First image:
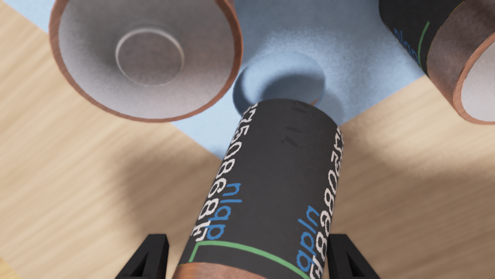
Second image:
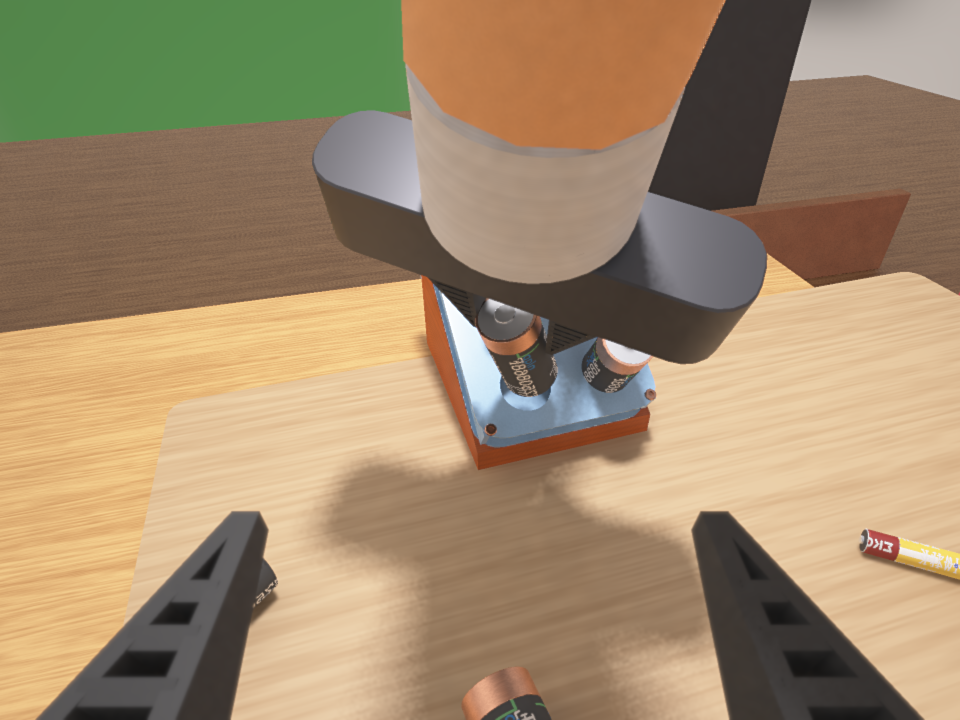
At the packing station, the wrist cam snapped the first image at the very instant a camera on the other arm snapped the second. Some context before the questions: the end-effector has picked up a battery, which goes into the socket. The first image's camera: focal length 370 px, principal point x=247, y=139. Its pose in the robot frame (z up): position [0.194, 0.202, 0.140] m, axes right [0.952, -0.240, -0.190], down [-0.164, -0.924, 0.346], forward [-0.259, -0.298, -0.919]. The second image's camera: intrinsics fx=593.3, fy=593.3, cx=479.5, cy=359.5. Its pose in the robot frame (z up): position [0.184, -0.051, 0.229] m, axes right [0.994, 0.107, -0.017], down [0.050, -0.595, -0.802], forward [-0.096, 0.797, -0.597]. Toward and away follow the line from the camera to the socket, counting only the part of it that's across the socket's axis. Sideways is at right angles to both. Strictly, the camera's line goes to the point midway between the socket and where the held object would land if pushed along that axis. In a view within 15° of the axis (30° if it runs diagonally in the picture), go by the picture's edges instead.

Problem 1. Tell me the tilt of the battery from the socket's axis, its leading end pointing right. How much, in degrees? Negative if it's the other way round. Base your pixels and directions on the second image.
24

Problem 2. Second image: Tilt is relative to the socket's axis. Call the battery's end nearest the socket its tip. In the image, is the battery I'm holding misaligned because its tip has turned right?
Yes

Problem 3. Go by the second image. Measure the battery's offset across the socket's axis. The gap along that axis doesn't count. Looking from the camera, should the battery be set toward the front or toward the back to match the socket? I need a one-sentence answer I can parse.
It should be set toward the back.
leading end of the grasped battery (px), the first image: x=289, y=138
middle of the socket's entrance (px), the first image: x=279, y=92
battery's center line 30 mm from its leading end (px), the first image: x=257, y=248
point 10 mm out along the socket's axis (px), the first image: x=287, y=116
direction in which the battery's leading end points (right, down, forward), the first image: [0.28, -0.71, 0.64]
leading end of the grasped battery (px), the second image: x=530, y=372
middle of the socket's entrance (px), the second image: x=525, y=385
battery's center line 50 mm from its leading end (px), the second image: x=505, y=315
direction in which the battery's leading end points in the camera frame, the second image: [0.28, 0.49, 0.83]
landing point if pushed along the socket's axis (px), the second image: x=523, y=386
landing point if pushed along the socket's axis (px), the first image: x=276, y=94
